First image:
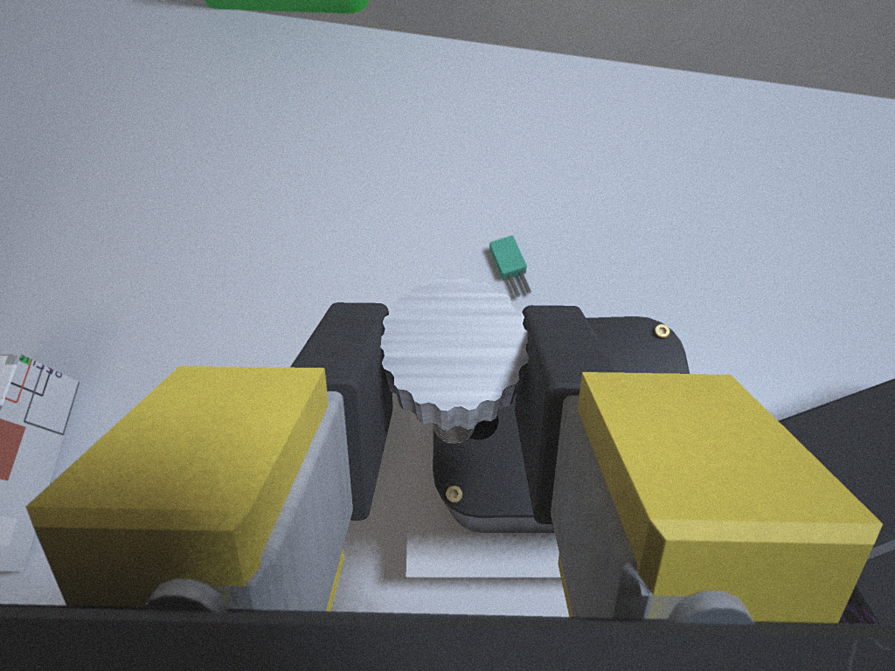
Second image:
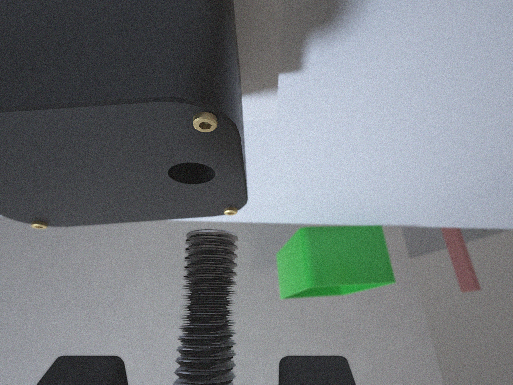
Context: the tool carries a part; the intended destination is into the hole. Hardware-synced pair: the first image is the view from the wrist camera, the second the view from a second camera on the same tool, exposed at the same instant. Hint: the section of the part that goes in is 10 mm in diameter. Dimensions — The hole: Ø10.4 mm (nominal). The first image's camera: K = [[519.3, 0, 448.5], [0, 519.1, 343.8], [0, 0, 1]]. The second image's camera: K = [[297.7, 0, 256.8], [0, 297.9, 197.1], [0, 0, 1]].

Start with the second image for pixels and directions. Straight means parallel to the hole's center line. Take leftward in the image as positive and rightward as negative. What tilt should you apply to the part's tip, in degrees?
3°
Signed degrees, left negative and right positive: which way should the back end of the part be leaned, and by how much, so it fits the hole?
+3°
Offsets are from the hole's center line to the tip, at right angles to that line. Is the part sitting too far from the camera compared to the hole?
No
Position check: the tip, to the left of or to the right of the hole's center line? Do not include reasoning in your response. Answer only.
Right
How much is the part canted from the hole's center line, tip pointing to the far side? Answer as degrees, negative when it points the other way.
-4
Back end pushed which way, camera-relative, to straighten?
Toward the camera.
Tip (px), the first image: [454, 423]
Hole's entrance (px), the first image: [478, 420]
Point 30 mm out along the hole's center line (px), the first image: [474, 380]
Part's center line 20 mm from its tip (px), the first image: [454, 390]
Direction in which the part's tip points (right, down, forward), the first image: [0.01, 0.46, 0.89]
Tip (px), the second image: [212, 234]
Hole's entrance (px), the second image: [192, 174]
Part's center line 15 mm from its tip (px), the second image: [208, 321]
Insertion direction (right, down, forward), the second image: [-0.07, -0.92, 0.39]
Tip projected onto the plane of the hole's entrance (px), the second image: [211, 161]
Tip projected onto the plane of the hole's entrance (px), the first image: [458, 440]
